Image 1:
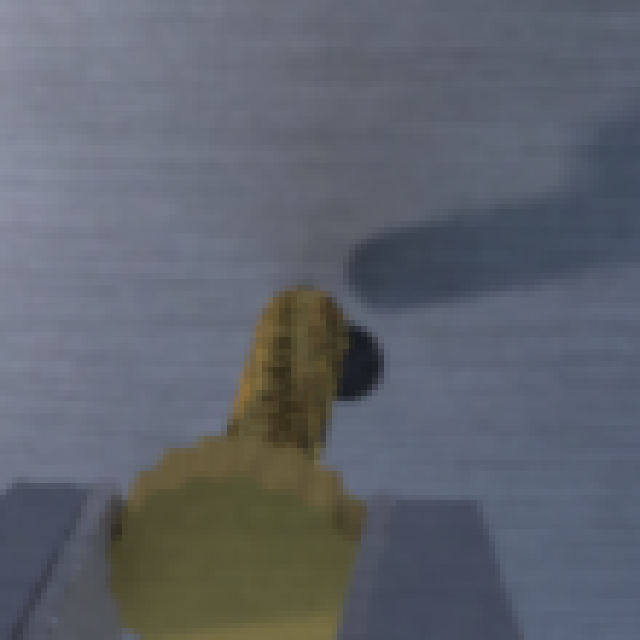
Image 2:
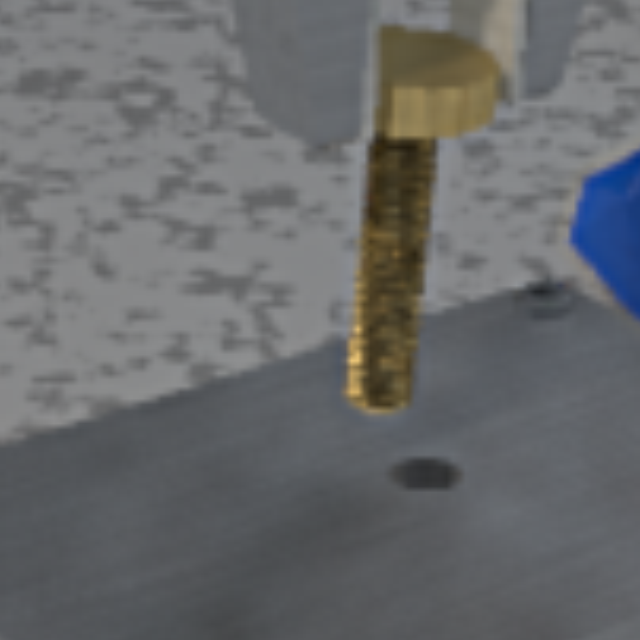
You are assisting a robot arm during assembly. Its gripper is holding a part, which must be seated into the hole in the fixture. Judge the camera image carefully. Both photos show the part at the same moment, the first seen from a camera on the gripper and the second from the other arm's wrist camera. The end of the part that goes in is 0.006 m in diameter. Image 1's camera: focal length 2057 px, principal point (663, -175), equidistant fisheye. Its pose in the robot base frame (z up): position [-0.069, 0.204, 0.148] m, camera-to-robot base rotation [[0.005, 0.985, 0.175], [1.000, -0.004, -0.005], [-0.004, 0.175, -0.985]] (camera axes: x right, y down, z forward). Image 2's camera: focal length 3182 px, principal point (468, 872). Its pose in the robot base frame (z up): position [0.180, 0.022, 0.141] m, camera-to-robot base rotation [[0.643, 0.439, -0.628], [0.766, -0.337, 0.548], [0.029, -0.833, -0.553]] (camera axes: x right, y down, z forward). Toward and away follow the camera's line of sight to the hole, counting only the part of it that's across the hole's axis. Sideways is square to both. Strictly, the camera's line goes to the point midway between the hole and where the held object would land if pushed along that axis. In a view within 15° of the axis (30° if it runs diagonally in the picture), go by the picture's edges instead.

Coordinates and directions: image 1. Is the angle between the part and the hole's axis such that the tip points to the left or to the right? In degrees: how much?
4° left

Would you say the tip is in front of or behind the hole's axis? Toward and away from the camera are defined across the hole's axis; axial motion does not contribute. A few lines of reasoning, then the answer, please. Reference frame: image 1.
Image 1: tip at (304, 324), hole at (338, 361)
Image 2: tip at (378, 398), hole at (426, 474)
Let g be the gap along the axis, d the offset away from image 1's camera, and s the offset to the right in image 1
s ≈ -3.1 mm
In image 1 it looks -1.5 mm out along the axis: 0.45 g + 0.89 d + 0.02 s = -1.5
In image 2 it looks 6.4 mm out along the axis: 0.9 g - 0.42 d + 0.13 s = 6.4
Solving: g = 5.5 mm, d = -4.4 mm
Answer: In front

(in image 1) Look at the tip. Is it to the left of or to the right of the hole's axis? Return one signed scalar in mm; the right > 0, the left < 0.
-3.1

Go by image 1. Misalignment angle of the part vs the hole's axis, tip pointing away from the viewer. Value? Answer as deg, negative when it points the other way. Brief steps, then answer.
If it were straight, the part would be seen about 26° from end-on
It's seen about 29° from end-on
Its back end leans 29 - 26 = 3° away from the viewer, so its tip points toward the viewer
Answer: -3
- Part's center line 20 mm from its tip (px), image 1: (263, 482)
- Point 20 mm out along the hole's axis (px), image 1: (289, 498)
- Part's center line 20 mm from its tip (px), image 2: (399, 181)
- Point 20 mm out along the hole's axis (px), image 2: (431, 257)
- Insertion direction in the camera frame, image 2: [-0.03, 0.83, 0.55]
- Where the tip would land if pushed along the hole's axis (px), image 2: (377, 456)
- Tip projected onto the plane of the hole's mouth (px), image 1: (317, 291)

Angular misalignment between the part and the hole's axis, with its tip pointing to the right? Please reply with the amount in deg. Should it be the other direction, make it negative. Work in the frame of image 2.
-4

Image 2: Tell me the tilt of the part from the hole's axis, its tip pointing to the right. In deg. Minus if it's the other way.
-4
